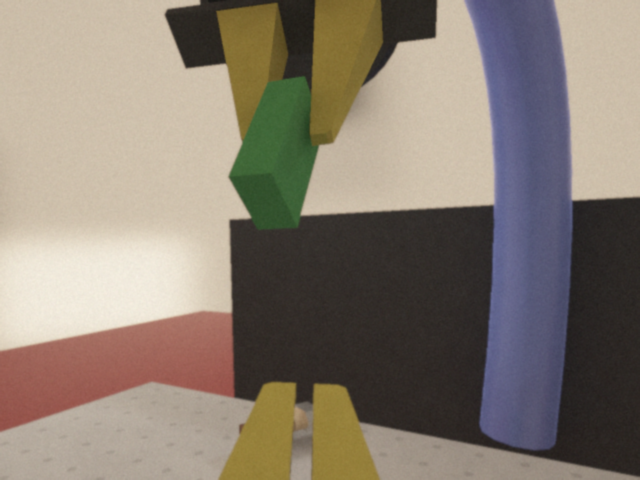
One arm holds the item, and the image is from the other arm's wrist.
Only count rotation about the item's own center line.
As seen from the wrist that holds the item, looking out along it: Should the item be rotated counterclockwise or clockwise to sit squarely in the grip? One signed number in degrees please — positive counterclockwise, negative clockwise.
+7
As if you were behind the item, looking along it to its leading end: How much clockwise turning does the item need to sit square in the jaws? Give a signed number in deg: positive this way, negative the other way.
-7
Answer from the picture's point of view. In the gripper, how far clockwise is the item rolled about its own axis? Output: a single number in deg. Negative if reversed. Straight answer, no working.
-7
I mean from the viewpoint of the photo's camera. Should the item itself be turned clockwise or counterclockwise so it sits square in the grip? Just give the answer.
clockwise
